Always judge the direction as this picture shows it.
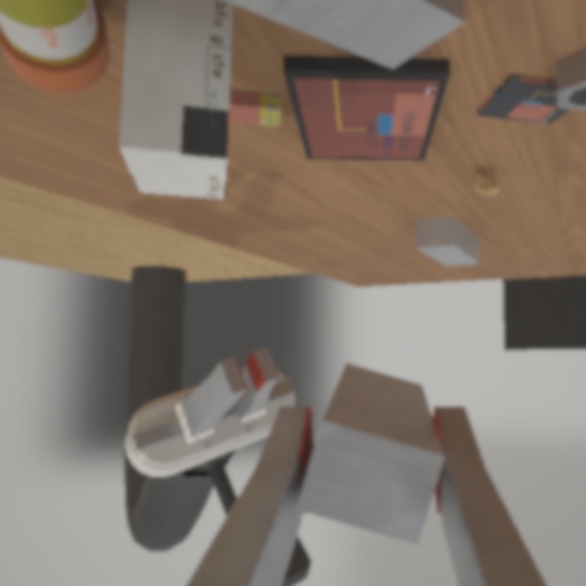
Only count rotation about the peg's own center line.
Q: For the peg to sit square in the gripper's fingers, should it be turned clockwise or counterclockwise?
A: Counterclockwise

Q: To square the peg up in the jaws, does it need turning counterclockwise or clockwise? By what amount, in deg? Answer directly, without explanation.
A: Counterclockwise, 16°
